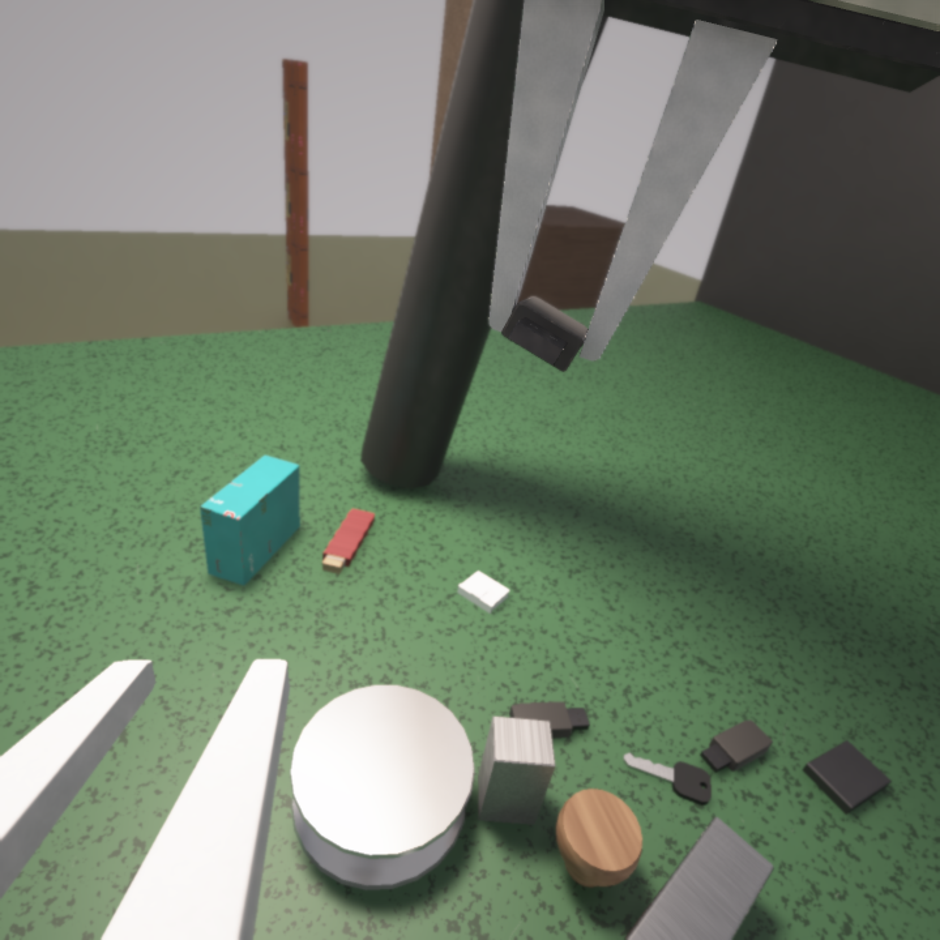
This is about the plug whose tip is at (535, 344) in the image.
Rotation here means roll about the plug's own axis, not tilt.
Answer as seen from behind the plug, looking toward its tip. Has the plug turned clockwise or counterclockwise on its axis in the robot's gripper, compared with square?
Counterclockwise

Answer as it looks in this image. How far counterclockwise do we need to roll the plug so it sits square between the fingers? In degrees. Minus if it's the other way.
13

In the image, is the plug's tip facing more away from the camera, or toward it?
Toward
